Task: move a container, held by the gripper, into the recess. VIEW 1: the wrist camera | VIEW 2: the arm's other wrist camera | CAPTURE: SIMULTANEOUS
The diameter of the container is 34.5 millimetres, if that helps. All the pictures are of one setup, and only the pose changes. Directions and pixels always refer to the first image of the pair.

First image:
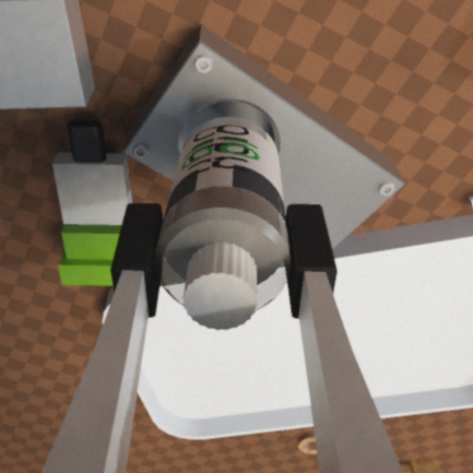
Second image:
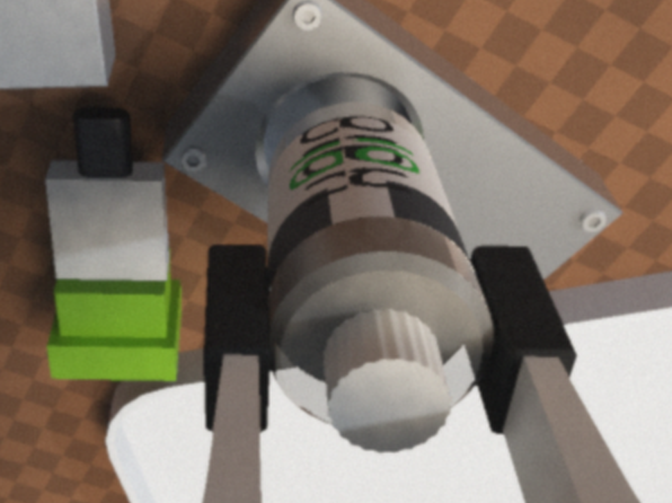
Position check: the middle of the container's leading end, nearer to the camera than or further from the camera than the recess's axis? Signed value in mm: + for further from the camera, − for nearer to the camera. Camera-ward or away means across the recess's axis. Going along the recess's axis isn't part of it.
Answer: -5.0
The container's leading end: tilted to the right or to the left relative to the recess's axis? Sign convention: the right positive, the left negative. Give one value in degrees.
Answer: 1.9
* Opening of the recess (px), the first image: (229, 145)
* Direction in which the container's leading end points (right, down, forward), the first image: [0.04, -0.51, 0.86]

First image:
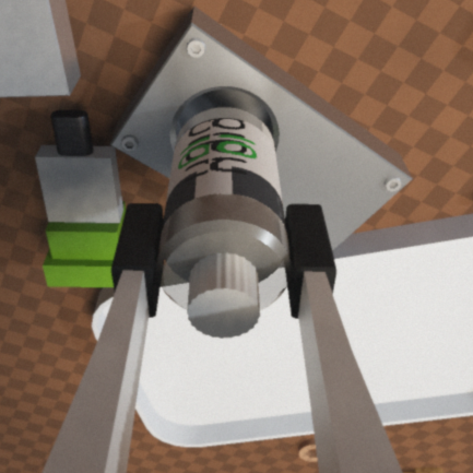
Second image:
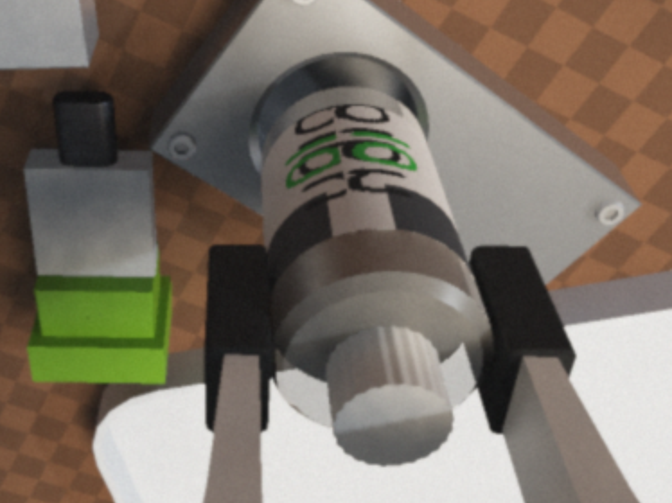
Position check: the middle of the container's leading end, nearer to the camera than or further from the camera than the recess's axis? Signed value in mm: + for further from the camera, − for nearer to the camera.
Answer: 0.0
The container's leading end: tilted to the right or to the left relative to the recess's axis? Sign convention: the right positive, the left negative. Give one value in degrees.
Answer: 0.0
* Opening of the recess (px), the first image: (224, 137)
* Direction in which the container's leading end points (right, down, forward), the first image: [0.01, -0.60, 0.80]

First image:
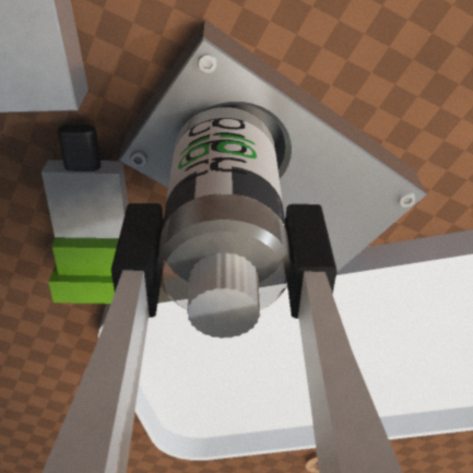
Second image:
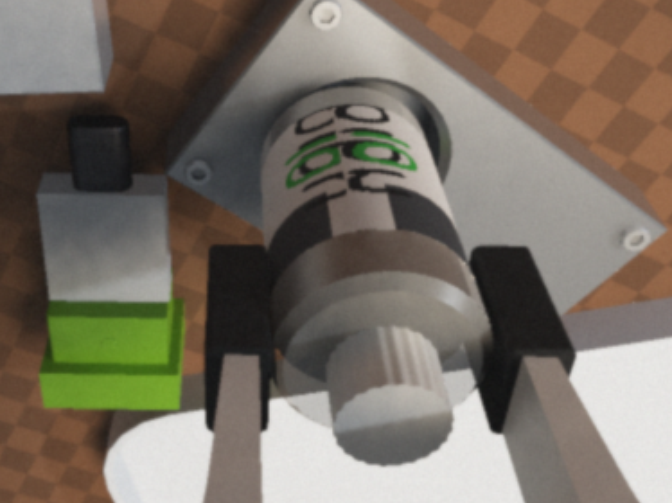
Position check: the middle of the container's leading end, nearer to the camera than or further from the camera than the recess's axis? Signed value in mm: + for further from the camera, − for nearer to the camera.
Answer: -2.3
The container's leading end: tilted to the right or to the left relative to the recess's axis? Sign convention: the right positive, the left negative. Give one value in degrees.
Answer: 0.0
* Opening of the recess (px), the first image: (235, 152)
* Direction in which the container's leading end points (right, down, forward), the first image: [0.01, -0.60, 0.80]
